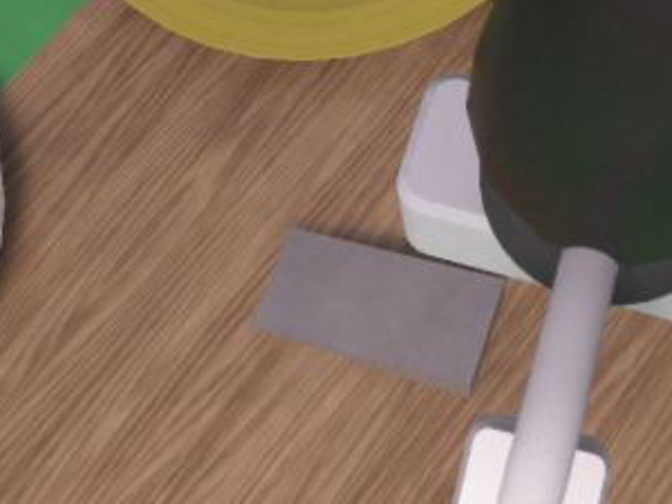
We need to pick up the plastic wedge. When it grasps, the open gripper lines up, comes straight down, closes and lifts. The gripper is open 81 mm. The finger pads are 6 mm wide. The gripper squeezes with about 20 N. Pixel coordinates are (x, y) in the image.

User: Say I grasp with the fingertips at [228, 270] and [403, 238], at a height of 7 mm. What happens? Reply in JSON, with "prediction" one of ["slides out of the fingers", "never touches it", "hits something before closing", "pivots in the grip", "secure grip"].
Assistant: {"prediction": "slides out of the fingers"}
